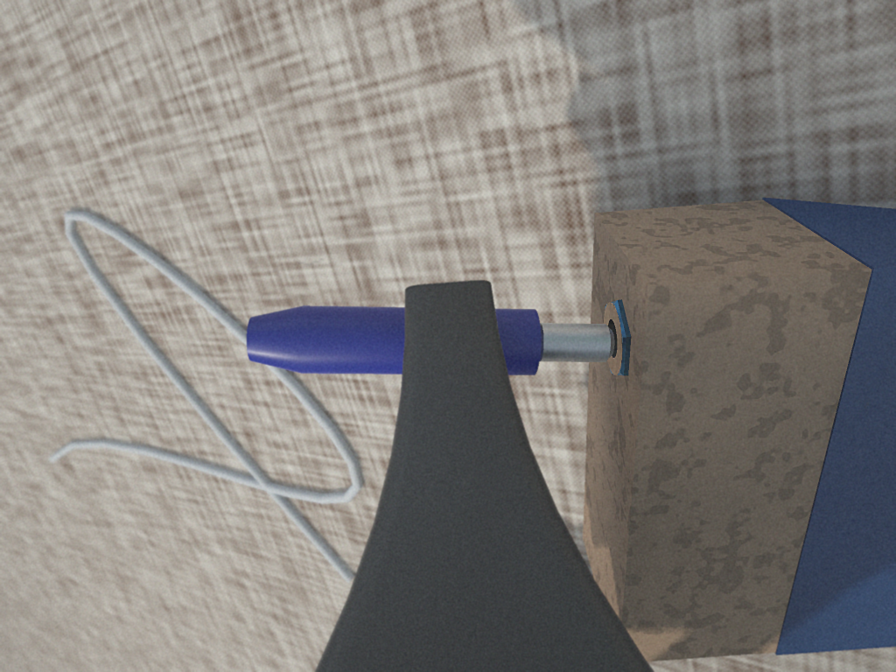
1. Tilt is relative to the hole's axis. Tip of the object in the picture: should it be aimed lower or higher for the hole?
higher
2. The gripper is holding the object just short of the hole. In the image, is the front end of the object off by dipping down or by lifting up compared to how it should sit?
down
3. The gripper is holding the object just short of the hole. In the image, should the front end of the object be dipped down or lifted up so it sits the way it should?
up
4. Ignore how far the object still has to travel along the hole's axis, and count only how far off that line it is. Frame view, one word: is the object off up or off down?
down
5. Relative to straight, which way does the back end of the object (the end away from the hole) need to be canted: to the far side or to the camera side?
Far side
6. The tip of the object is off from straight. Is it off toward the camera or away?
away
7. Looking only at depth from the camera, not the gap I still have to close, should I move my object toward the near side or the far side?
Toward the far side.
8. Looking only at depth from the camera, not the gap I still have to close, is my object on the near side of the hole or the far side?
It's on the near side.
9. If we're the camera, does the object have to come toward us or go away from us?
away from us
